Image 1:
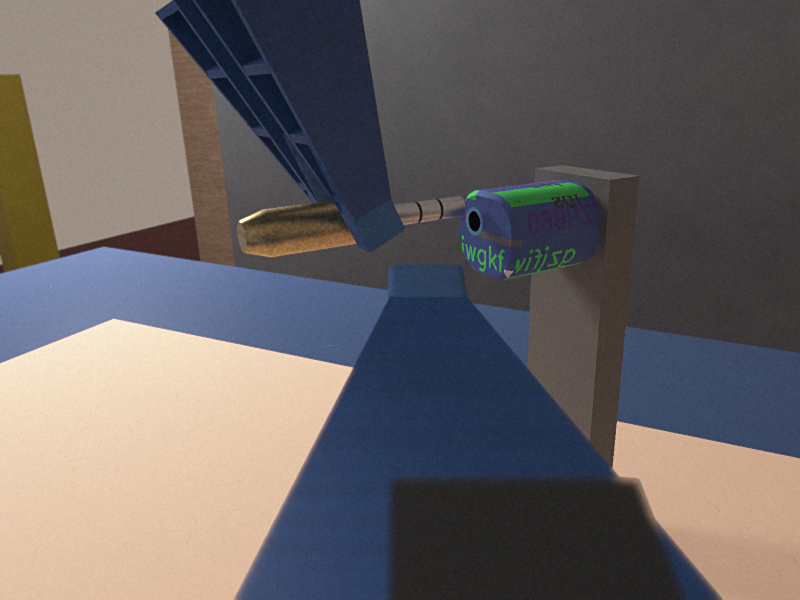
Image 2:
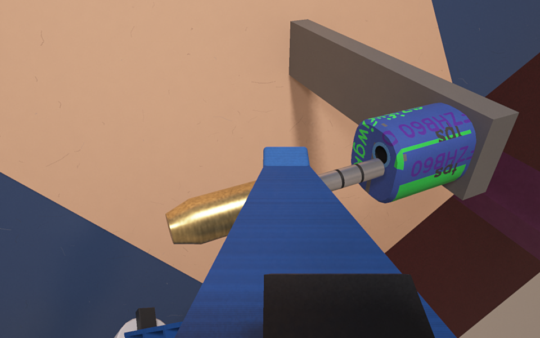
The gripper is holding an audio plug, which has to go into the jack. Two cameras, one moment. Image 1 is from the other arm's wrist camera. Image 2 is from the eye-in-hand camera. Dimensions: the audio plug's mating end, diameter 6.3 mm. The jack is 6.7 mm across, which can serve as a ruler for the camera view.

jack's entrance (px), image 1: (474, 221)
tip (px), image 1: (462, 205)
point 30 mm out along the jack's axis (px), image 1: (392, 234)
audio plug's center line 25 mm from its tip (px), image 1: (392, 215)
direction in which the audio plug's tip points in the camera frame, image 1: [0.88, -0.18, 0.44]
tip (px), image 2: (380, 166)
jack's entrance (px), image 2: (381, 155)
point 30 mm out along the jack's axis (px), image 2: (306, 176)
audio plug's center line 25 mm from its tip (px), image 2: (315, 185)
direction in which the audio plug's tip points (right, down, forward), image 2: [0.91, -0.24, 0.34]
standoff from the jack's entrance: 4.7 mm
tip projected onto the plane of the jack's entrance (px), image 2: (391, 163)
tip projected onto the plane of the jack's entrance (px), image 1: (474, 204)
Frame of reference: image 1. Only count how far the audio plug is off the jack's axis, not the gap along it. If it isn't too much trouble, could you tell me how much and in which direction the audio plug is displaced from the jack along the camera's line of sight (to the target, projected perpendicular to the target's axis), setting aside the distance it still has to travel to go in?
1.5 mm toward the camera
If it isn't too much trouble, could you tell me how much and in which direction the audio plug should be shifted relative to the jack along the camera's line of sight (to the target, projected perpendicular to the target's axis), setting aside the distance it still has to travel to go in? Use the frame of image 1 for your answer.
1.5 mm away from the camera
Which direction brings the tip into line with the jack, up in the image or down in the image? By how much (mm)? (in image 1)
5.4 mm down
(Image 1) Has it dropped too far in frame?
No
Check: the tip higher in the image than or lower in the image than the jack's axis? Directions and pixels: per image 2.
lower
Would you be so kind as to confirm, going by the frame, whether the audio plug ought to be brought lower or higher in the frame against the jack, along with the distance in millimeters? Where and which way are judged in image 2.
Higher, 3.8 mm
